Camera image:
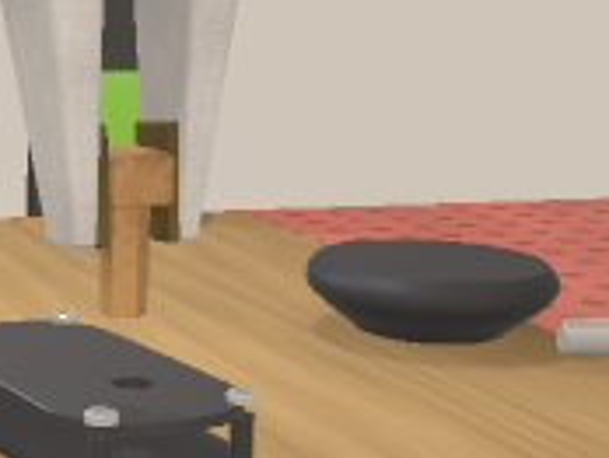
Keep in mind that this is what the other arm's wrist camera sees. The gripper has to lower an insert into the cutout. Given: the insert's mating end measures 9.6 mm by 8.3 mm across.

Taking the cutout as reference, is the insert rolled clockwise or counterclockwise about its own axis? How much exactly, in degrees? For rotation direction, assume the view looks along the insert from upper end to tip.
Unclear from this view: somewhere between 13 degrees clockwise and 21 degrees counterclockwise. I'd look again from closer, or from another side.
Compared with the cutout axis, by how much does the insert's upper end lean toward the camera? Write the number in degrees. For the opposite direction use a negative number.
1
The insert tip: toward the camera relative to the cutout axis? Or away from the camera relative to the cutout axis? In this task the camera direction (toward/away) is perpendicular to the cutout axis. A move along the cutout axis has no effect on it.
Toward
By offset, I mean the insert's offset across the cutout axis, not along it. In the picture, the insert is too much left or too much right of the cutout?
Too much left
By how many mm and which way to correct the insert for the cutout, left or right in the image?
2 mm right
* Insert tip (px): (123, 313)
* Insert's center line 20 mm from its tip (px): (125, 214)
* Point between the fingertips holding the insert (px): (123, 242)
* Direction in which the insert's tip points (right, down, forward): [-0.01, 0.98, 0.20]
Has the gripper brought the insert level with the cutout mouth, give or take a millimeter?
No
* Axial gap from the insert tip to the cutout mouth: 17 mm
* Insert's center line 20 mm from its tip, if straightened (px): (125, 214)
